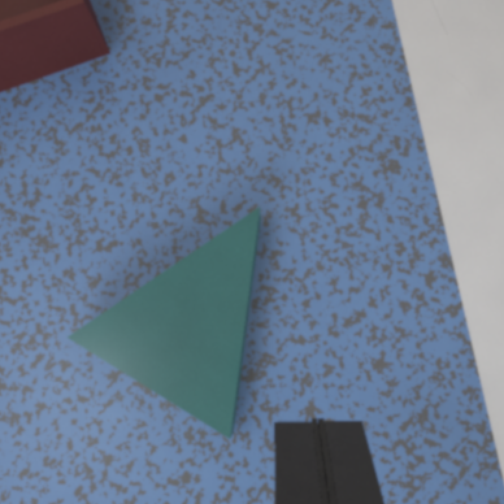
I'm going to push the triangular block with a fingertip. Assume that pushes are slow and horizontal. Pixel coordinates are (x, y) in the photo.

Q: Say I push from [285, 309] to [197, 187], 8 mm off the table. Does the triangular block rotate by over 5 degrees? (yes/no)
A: yes
